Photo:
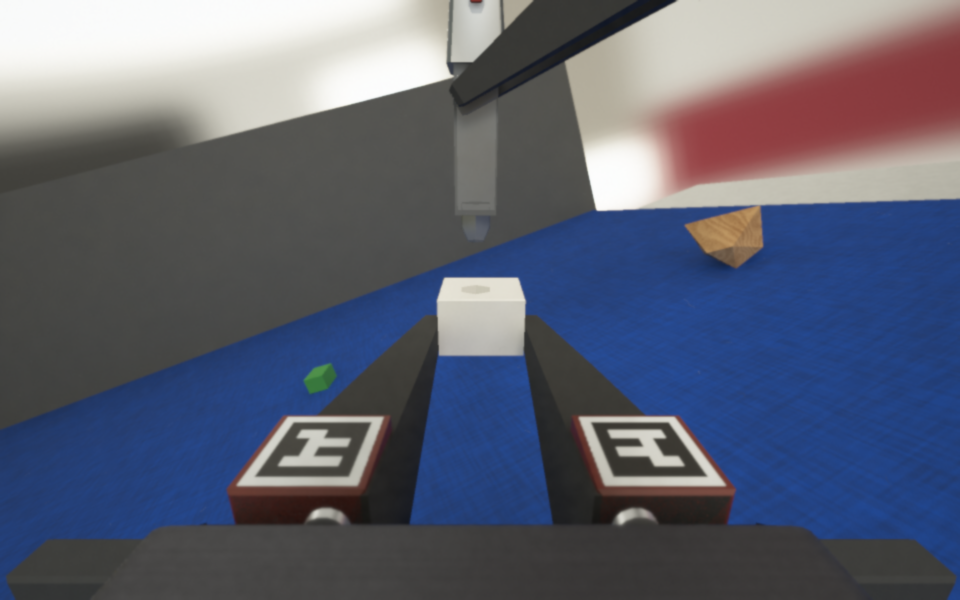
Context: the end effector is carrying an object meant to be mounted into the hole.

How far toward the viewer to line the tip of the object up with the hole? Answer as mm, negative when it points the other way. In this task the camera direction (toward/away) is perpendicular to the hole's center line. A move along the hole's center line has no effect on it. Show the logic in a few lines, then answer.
Leading end at [475, 240], hole at [475, 289]
Gap along the axis ≈ 16.5 mm
Pushed straight in, it lands at [475, 289]
Its miss has a component of 0.5 px toward the viewer
Scale that way ≈ 0.84 px/mm
Offset = 0.5 / 0.84 = 0.6 mm
Answer: -0.6
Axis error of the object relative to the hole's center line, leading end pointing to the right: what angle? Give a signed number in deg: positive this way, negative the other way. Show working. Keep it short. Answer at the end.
Leading end at [475, 240]
50 mm back along its center line: [476, 66]
If it were straight, that would be at [475, 66]
The difference has a component of 1.3 px to the right
At about 3.49 px/mm, that's 1.3 / 3.49 = 0.4 mm
Its rear end leans asin(0.4 / 50) = 0° that way
Answer: 0
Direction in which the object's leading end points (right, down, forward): [-0.01, 0.95, 0.32]
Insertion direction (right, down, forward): [0.00, 0.95, 0.32]
